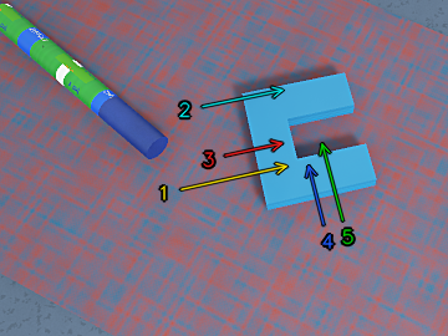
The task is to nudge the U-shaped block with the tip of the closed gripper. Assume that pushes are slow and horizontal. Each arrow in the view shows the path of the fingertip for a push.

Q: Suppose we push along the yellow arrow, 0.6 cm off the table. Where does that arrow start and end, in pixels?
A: From (180, 189) to (286, 166)

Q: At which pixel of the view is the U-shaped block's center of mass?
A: (301, 140)

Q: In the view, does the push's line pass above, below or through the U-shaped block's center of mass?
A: Below it

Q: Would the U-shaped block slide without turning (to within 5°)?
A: No
